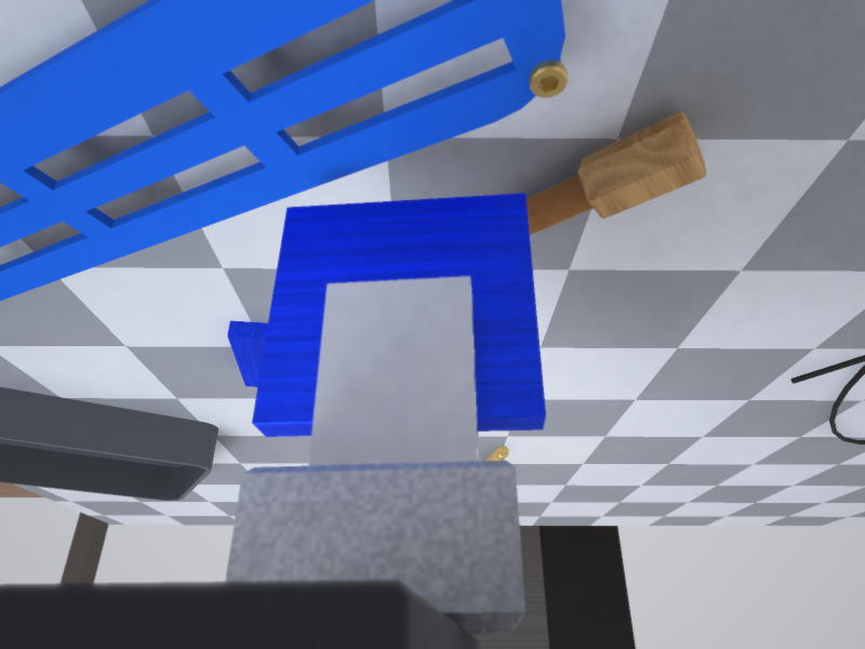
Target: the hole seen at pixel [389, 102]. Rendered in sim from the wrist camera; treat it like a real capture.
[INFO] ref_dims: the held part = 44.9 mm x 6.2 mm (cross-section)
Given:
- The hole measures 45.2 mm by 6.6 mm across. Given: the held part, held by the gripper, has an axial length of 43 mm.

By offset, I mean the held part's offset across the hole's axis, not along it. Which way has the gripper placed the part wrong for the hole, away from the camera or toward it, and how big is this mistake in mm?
Away from the camera, 14.9 mm.
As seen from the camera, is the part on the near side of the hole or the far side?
far
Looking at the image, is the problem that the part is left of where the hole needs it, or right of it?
It's right of it.
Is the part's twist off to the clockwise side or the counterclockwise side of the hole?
clockwise
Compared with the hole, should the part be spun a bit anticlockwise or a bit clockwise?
anticlockwise
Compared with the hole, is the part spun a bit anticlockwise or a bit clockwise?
clockwise
